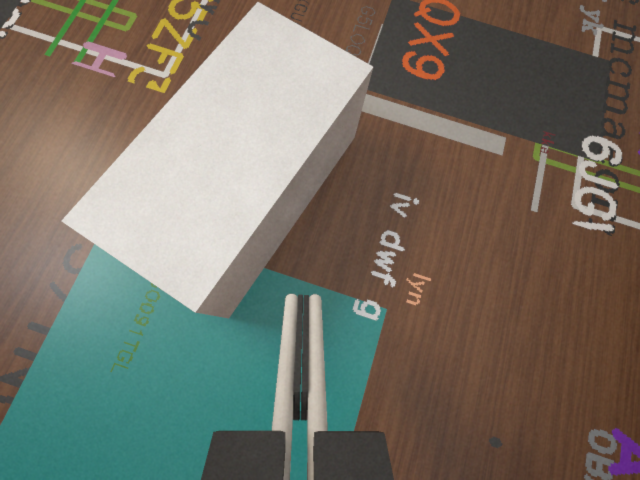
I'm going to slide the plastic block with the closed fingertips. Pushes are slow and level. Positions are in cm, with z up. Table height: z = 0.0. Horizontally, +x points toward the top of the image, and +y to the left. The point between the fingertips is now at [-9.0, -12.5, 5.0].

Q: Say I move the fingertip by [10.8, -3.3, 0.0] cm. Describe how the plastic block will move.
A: It slides along with almost no turn.

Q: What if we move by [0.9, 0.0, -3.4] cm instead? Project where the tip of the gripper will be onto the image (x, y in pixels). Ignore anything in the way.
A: [303, 293]
